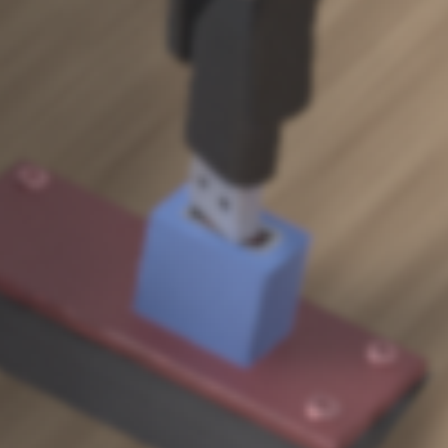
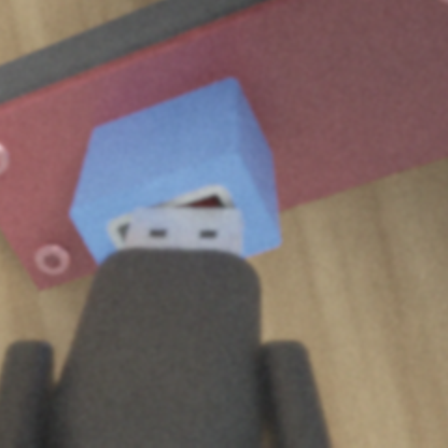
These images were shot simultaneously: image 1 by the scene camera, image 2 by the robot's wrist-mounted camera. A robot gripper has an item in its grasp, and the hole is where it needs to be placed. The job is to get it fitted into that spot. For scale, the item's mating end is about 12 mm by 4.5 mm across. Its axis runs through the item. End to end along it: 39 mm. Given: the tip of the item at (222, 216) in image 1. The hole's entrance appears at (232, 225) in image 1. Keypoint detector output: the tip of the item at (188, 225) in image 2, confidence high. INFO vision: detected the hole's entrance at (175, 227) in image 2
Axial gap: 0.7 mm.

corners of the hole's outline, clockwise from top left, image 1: (186, 214), (205, 199), (277, 235), (259, 250)
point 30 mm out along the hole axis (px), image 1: (267, 58)
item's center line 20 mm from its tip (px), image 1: (234, 115)
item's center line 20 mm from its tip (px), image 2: (168, 339)
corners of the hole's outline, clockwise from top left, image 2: (114, 226), (217, 191), (236, 228), (134, 261)
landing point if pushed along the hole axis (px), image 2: (188, 221)
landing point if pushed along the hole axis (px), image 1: (221, 220)
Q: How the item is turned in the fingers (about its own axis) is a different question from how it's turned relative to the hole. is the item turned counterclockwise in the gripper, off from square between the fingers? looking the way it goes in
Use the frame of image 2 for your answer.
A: yes
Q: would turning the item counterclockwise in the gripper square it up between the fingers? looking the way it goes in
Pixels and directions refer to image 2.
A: no
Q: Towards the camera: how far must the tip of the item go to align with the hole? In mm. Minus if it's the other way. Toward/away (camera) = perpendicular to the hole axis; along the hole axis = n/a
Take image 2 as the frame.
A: -1
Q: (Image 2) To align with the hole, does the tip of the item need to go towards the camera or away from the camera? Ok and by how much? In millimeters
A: 1 mm away
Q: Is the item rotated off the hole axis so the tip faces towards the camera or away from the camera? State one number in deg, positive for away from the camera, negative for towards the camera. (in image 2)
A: 7.2
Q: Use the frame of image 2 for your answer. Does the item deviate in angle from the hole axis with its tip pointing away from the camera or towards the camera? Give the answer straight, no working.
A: away
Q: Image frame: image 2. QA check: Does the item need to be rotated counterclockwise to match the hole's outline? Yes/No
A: Yes
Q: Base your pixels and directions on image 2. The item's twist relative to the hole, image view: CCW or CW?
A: CW
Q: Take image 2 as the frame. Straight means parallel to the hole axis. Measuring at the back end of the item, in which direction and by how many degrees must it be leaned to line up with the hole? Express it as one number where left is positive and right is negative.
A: -3.4°
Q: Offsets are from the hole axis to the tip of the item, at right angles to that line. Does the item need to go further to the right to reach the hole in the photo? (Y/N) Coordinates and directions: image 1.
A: Y
